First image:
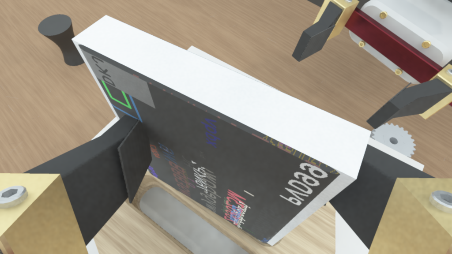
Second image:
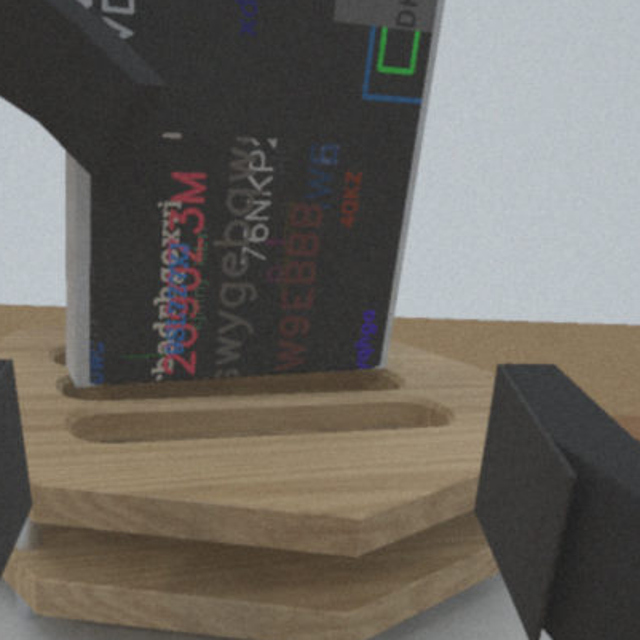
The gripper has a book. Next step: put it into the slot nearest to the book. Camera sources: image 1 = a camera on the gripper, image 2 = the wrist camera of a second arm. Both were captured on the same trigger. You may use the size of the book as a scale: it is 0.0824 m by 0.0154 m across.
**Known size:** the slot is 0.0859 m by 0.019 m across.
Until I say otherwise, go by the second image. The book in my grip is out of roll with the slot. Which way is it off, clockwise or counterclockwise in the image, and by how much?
Counterclockwise, by 4.7°.
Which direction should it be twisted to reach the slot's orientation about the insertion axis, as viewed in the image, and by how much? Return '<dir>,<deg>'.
clockwise,4.7
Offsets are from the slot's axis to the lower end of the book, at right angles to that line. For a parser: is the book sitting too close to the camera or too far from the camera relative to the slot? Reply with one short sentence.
It is too far from the camera.
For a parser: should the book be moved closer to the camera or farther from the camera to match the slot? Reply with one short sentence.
It should be moved closer to the camera.
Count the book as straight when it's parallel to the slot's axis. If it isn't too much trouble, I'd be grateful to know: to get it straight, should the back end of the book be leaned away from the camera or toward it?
Away
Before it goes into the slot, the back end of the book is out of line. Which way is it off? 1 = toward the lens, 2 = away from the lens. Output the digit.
1
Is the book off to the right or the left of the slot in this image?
The left
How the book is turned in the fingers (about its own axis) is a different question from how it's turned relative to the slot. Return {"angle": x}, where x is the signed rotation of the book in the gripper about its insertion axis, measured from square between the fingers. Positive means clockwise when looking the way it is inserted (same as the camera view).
{"angle": 29.3}
